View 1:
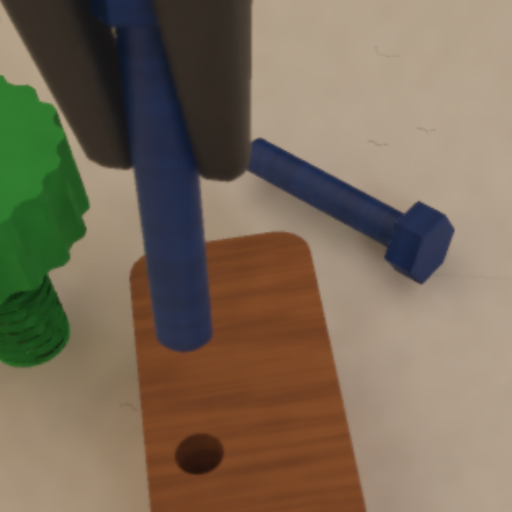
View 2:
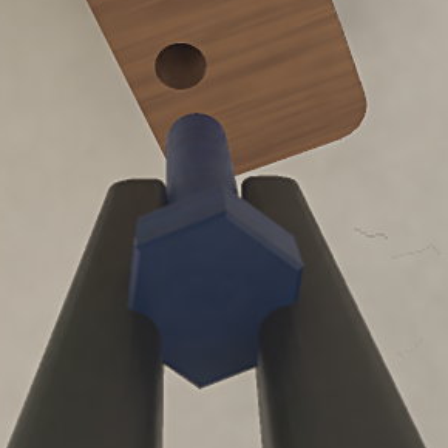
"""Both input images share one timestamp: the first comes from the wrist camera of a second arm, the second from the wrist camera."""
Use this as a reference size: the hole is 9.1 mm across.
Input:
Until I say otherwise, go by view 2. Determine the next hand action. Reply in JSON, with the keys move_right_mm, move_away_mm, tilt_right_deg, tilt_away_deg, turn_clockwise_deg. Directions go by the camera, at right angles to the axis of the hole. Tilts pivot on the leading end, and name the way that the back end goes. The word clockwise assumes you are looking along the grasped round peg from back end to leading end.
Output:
{"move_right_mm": -2.4, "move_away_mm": 2.6, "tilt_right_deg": -1, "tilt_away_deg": 16, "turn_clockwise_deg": 0}
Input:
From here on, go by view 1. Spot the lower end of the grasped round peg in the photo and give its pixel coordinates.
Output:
(185, 339)
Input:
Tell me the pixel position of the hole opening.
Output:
(199, 453)
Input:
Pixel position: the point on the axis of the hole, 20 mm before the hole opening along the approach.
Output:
(178, 388)
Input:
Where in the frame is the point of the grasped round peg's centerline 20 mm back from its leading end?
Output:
(172, 223)
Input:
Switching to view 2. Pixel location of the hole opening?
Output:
(180, 66)
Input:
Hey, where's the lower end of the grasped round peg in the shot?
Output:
(196, 140)
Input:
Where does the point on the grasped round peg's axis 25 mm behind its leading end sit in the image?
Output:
(201, 193)
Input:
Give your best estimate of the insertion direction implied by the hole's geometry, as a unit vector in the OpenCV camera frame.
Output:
[-0.01, -0.49, 0.87]
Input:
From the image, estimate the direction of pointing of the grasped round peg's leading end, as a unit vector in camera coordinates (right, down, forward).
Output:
[-0.02, -0.23, 0.97]
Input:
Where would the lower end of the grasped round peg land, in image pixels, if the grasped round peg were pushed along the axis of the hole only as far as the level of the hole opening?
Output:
(194, 52)
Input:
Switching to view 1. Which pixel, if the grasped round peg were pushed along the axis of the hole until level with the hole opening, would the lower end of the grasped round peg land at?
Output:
(215, 444)
